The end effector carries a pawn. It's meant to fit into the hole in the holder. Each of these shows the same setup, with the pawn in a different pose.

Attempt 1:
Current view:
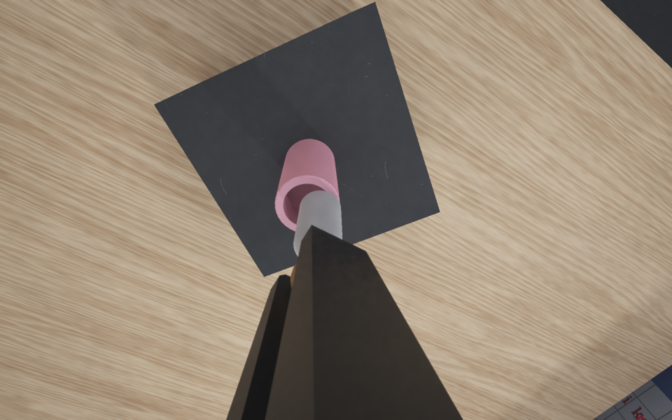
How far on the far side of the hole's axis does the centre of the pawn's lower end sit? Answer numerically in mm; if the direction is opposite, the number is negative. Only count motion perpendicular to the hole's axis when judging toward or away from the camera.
+0.7
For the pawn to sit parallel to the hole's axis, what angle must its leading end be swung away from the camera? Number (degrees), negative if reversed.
+1
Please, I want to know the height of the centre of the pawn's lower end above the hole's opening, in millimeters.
0.6 mm

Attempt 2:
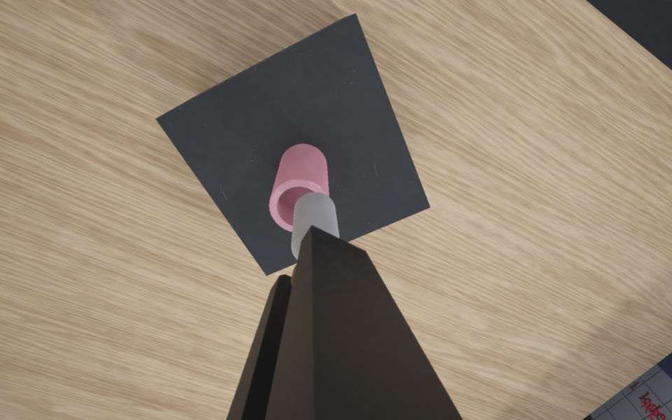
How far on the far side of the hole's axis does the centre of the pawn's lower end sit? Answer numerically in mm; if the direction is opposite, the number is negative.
-4.4
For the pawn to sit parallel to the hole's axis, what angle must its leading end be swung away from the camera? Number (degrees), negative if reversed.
0
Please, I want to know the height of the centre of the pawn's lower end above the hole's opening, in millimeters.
10.2 mm

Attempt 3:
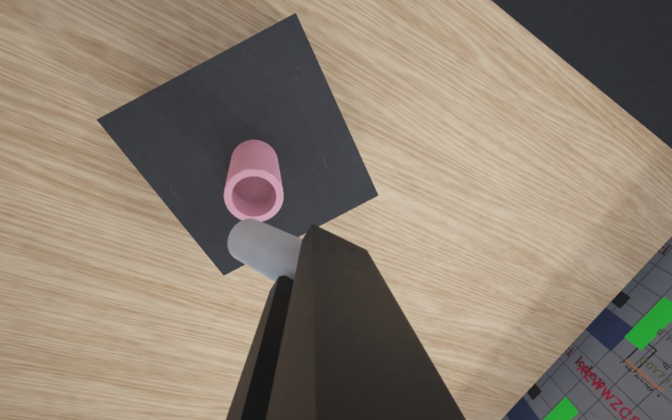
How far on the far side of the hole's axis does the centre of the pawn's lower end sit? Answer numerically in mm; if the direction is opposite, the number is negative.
+5.5
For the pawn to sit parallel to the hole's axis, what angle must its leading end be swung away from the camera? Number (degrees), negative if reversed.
-12
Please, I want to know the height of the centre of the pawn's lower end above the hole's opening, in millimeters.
27.4 mm

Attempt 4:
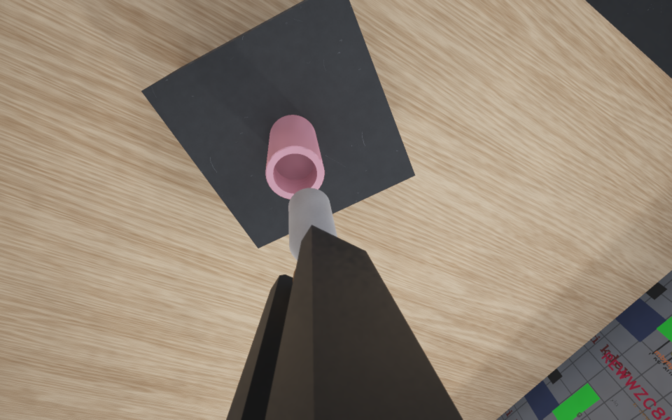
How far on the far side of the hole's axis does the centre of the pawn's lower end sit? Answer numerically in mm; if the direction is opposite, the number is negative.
+4.1
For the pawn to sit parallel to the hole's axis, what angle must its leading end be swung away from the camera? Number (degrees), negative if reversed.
0
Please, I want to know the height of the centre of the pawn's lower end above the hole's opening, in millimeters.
21.9 mm

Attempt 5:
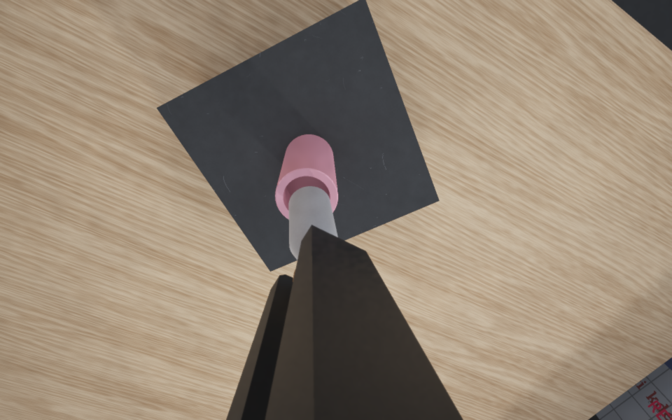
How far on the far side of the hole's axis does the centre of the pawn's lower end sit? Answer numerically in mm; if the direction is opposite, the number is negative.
-0.7
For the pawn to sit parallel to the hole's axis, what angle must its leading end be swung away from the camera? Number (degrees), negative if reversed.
+4
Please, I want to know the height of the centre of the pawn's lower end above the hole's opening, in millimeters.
6.7 mm
